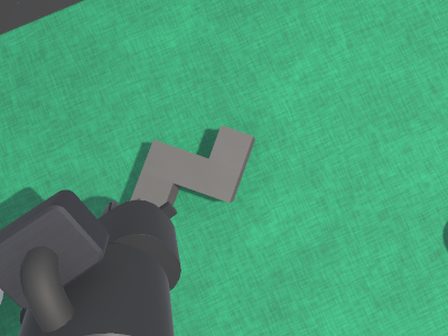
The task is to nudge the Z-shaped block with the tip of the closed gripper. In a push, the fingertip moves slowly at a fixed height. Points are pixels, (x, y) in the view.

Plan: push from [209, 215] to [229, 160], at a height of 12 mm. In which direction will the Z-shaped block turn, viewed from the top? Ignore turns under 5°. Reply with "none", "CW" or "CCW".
CCW

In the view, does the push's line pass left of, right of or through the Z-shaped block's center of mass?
Right of it

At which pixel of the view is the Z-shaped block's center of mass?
[194, 171]

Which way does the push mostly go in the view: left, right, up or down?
up
